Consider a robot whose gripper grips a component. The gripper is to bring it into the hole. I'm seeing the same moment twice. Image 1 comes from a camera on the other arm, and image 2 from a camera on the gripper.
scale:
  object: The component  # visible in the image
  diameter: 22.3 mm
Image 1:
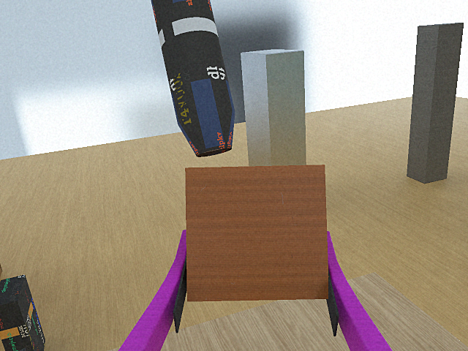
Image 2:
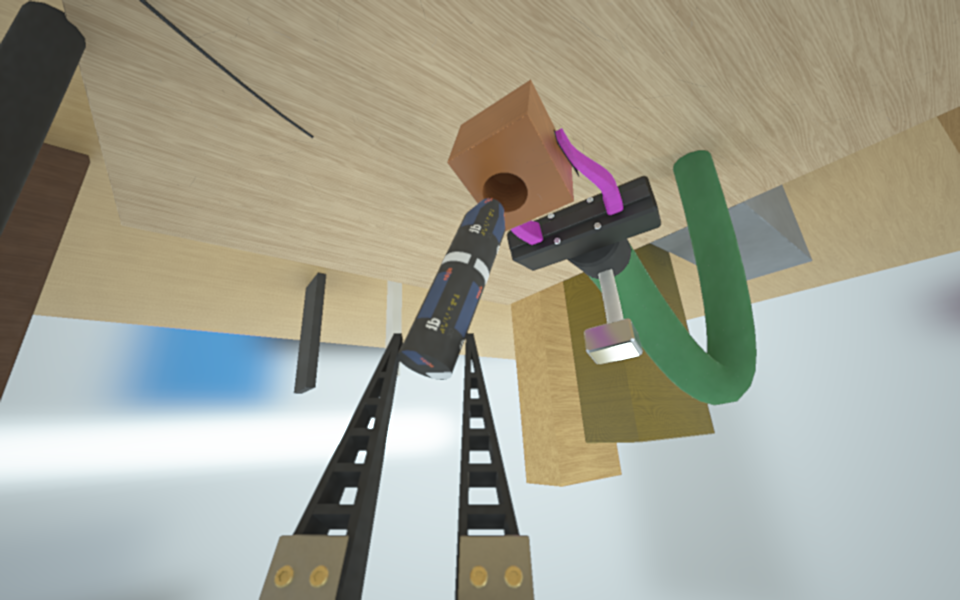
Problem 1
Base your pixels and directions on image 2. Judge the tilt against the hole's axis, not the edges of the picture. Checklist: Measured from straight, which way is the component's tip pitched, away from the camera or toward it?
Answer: The tip is pitched 7° toward the camera.

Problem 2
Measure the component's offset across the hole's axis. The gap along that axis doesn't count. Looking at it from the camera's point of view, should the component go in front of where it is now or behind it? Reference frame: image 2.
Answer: front

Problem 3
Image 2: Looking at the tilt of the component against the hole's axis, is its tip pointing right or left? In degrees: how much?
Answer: 9° right

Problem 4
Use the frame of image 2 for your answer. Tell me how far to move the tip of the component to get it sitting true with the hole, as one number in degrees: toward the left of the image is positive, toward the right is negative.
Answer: 9°

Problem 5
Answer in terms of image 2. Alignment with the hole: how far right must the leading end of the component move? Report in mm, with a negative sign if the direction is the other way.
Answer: +5.8
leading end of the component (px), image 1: (214, 152)
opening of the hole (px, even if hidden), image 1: (236, 171)
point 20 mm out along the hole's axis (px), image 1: (235, 118)
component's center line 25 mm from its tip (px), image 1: (200, 89)
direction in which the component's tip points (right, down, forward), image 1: [0.22, 0.97, -0.06]
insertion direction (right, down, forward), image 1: [0.02, 1.00, -0.05]
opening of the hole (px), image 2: (505, 193)
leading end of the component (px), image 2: (491, 208)
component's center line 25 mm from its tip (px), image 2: (477, 242)
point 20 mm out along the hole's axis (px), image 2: (501, 216)
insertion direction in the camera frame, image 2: [0.13, -0.75, 0.65]
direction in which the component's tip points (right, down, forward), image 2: [0.29, -0.79, 0.55]
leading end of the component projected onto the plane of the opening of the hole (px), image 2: (492, 200)
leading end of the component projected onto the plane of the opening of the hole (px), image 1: (214, 171)

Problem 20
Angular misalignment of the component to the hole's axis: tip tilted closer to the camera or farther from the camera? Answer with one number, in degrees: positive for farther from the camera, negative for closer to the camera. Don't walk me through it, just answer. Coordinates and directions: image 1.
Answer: -1
